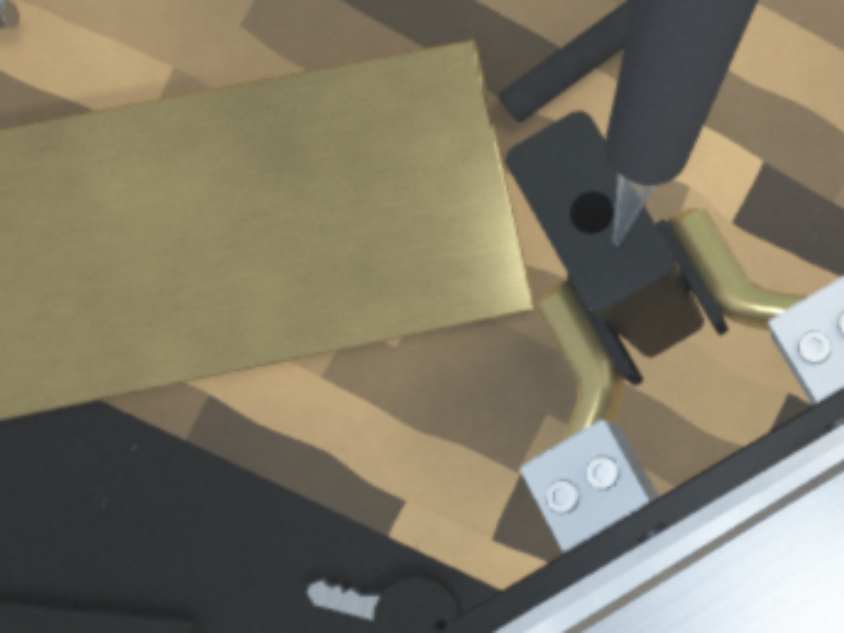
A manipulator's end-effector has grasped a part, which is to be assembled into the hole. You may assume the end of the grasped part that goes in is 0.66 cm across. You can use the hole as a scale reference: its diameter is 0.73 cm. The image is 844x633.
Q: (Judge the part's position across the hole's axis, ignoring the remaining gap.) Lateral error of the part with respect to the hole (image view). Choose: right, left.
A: Right
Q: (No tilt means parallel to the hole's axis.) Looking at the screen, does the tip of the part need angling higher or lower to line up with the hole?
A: Higher
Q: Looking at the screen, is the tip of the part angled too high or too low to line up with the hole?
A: Too low
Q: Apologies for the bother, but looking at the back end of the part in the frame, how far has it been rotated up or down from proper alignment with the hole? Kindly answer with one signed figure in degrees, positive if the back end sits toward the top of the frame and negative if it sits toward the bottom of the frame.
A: +4°
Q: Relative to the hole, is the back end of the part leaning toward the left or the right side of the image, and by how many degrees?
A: Toward the right side, 16 degrees
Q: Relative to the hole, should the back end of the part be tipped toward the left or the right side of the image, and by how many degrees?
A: Toward the left side, 16 degrees
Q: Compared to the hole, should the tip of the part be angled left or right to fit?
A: Right.
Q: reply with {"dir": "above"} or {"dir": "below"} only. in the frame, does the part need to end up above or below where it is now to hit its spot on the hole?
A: {"dir": "above"}
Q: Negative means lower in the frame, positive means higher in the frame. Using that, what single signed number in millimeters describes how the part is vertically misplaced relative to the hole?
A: -5.1 mm
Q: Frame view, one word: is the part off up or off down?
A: down
